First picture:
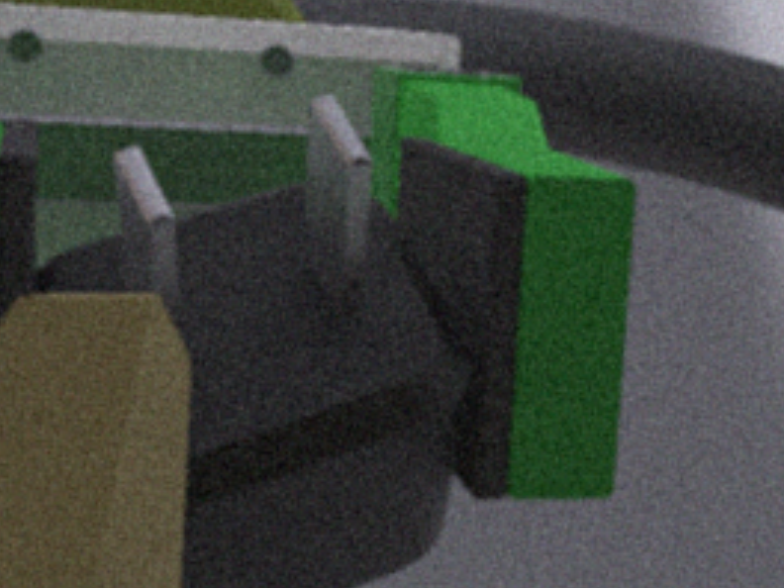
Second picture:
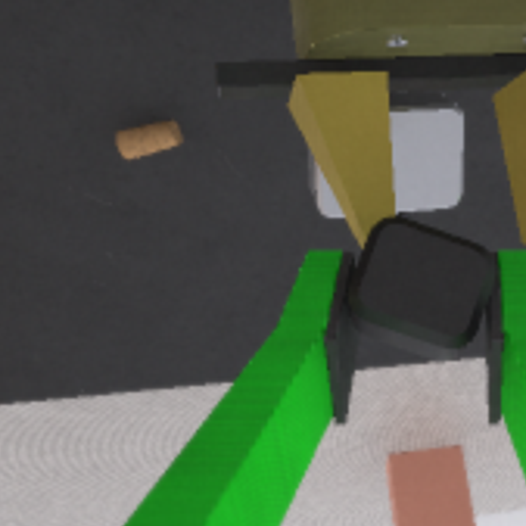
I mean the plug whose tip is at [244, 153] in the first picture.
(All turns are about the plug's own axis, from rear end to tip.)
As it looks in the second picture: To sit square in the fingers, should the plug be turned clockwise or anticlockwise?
Anticlockwise
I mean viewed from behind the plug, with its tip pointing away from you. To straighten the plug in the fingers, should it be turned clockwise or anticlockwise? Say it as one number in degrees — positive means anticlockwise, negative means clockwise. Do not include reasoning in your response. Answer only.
+18
